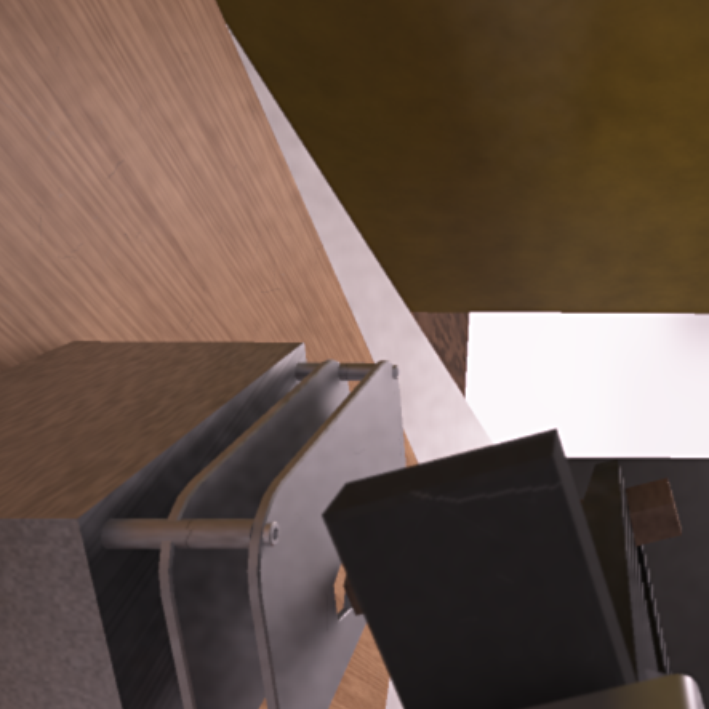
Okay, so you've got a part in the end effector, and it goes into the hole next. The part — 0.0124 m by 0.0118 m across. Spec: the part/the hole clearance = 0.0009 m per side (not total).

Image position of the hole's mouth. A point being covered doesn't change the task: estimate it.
[345, 586]
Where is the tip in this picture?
[357, 587]
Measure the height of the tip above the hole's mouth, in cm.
0.3 cm
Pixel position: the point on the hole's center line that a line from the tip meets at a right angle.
[358, 586]
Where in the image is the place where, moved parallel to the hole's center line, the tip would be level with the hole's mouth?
[343, 587]
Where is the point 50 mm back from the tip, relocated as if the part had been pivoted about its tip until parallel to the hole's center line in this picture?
[583, 587]
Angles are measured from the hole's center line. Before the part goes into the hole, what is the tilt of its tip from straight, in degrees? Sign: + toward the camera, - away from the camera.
-9°
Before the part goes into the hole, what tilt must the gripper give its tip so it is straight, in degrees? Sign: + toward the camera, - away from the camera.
+9°
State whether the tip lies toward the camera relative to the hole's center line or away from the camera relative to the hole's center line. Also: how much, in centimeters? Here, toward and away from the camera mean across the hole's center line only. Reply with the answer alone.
toward, 0.1 cm
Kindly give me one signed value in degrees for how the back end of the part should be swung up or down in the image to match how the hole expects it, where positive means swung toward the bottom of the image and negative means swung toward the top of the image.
+13°
